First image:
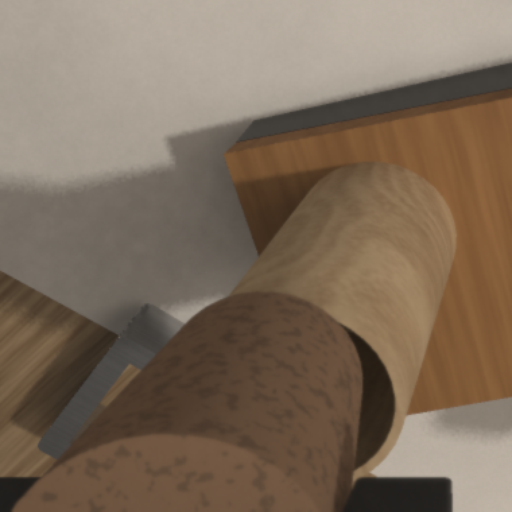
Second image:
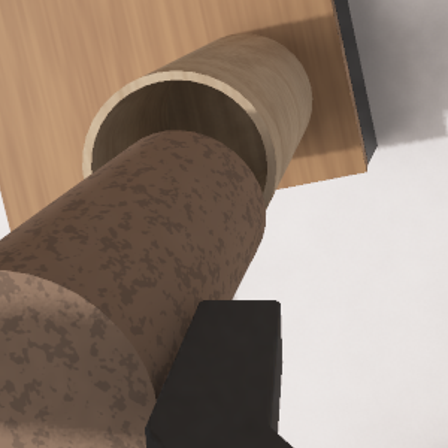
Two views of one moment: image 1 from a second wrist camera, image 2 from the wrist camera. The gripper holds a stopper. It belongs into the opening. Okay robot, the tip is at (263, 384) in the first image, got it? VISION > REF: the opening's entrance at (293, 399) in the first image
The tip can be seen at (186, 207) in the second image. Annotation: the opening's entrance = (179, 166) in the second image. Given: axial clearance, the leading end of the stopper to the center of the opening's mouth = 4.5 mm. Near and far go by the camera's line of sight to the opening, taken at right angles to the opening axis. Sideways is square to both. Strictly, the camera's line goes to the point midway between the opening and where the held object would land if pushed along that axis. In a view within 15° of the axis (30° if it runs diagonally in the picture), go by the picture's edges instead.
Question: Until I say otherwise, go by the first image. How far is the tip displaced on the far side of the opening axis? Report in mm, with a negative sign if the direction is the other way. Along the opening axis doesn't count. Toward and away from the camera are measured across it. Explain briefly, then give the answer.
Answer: The first image: tip at (263, 384), opening at (293, 399)
The second image: tip at (186, 207), opening at (179, 166)
Let g be the gap along the axis, d the offset away from the first image's camera, and s the offset to the right in the first image
s ≈ -4.7 mm
In the first image it looks -0.3 mm out along the axis: 0.61 g + 0.79 d + 0.02 s = -0.3
In the second image it looks 3.9 mm out along the axis: 0.37 g - 0.9 d + 0.24 s = 3.9
Solving: g = 4.5 mm, d = -3.7 mm
Final answer: -3.7
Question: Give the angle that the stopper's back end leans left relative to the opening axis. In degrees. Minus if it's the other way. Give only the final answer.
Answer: -3
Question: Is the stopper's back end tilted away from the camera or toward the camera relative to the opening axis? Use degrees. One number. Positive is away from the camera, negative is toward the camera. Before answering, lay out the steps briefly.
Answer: If it were straight, the stopper would be seen about 37° from end-on
It's seen about 26° from end-on
Its back end leans 37 - 26 = 11° toward the camera, so its tip points away from the camera
Final answer: -11
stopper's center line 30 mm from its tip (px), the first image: (207, 505)
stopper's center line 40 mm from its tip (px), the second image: (44, 373)
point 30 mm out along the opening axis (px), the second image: (114, 232)
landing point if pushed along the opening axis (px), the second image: (193, 199)
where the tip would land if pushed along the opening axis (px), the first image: (273, 366)
